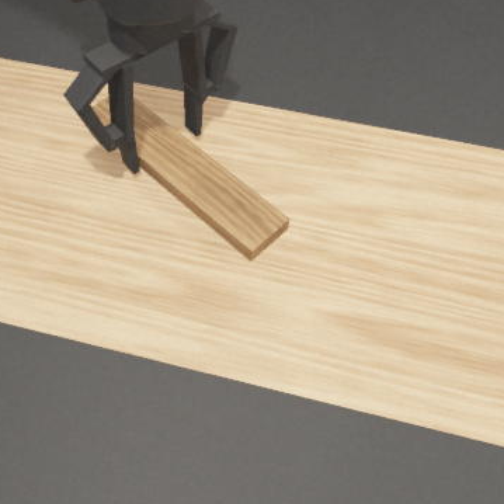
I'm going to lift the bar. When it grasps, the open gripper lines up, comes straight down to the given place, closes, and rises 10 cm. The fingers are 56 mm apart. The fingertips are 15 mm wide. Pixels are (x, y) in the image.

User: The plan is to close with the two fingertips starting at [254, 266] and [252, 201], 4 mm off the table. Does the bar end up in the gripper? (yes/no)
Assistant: no
